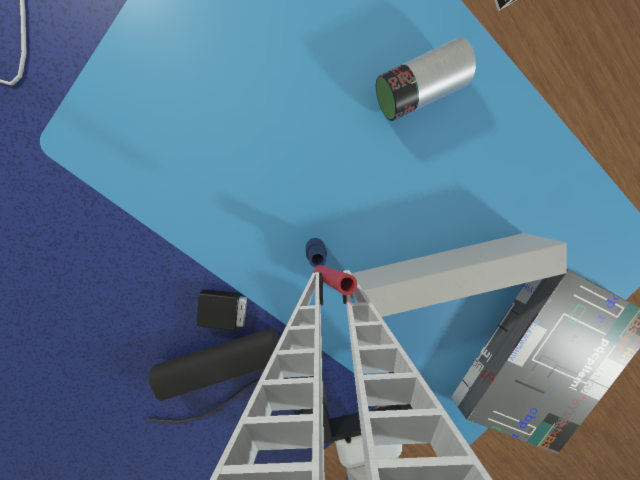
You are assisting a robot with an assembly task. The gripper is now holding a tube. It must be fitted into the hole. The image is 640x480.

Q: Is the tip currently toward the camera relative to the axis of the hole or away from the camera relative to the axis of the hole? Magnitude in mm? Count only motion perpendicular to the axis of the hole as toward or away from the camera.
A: 0.7 mm away
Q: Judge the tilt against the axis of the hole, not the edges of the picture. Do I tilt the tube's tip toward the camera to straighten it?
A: Yes.
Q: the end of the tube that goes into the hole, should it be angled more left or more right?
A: right
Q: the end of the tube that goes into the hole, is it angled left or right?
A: left
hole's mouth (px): (317,259)
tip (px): (320,272)
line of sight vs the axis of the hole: 17°
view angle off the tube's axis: 11°
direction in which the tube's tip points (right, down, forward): [-0.17, 0.04, 0.98]
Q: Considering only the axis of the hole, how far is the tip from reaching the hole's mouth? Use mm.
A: Unclear from this far: about 13 to 33 mm. A closer look would settle it.
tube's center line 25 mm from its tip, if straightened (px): (323,286)
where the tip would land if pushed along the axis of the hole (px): (317,260)
